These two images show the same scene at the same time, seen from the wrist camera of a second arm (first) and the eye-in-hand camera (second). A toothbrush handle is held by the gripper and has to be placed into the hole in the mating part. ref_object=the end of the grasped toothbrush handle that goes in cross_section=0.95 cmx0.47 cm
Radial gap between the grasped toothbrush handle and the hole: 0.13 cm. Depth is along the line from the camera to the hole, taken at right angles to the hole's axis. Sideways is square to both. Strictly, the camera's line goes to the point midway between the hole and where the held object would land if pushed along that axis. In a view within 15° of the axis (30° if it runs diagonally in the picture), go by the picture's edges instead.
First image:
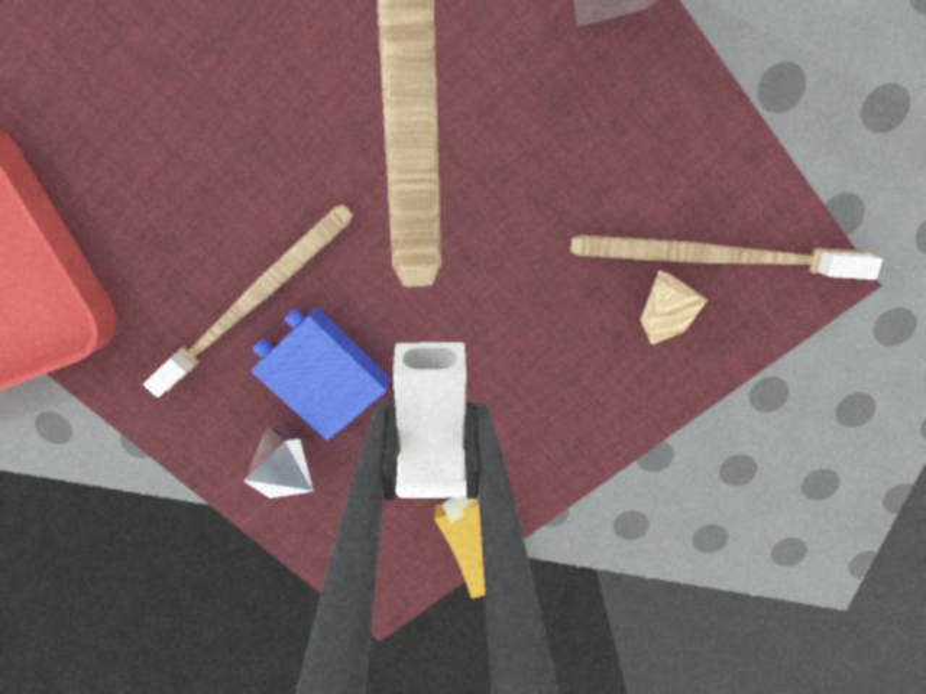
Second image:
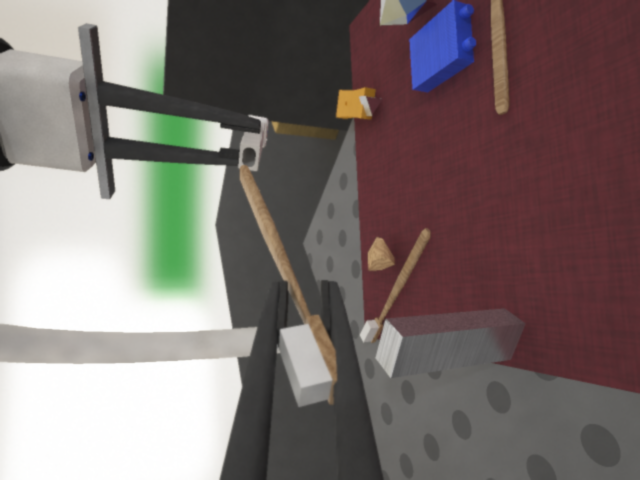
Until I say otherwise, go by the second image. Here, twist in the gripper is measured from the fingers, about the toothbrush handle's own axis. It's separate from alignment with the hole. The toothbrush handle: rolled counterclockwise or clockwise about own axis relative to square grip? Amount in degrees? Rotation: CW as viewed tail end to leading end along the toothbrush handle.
6° clockwise
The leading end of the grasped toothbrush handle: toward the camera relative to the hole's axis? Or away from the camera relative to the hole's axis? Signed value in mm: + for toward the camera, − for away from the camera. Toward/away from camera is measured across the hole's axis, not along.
1.7
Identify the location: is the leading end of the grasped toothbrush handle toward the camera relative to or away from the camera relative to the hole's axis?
Toward
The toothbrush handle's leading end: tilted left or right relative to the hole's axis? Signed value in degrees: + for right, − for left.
-18
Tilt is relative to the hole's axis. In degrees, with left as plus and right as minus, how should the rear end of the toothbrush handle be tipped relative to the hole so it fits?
+18°
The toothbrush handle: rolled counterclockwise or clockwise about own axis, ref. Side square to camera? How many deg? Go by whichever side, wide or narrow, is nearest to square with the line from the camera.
21° clockwise
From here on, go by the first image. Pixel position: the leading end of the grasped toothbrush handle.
x=417, y=284
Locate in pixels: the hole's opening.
x=429, y=358
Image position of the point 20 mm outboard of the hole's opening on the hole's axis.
x=427, y=281
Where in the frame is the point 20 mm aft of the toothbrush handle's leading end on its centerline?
x=413, y=179
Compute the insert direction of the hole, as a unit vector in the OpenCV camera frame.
[-0.01, 0.77, 0.63]
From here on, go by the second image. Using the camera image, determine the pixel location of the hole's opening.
x=249, y=157
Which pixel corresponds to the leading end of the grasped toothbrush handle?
x=242, y=170
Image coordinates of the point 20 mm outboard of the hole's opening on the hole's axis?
x=244, y=173
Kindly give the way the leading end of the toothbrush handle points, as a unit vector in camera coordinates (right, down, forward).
[-0.34, -0.58, 0.74]
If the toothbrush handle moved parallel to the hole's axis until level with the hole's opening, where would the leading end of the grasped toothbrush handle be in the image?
x=247, y=153
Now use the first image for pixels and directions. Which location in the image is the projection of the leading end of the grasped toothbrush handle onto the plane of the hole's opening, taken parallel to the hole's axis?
x=420, y=361
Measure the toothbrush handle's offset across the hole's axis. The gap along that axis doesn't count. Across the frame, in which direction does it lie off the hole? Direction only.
left
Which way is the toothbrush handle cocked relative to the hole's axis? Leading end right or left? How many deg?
0°
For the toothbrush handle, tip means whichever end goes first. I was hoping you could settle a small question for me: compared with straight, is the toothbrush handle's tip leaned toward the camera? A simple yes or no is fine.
Yes
